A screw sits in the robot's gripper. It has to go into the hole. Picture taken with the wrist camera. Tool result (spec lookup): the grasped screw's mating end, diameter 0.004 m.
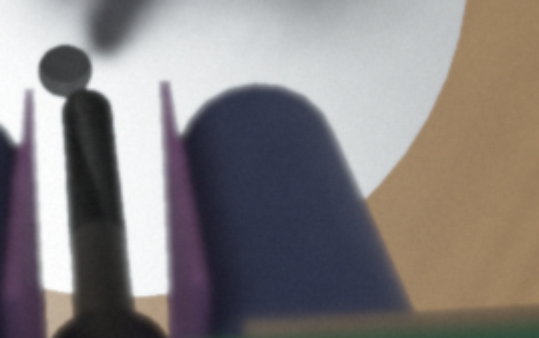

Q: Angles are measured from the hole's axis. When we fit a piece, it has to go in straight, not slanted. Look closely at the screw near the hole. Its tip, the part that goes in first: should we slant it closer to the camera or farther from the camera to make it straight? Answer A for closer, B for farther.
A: B
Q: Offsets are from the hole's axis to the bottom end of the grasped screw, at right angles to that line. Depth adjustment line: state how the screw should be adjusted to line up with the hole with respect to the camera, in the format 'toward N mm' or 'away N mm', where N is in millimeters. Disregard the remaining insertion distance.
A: toward 1 mm
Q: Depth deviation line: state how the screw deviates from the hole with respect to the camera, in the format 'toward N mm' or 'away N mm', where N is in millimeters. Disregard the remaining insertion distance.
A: away 1 mm
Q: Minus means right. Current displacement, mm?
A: -2 mm
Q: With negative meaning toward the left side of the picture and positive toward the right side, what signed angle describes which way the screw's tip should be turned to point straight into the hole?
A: +2.1°
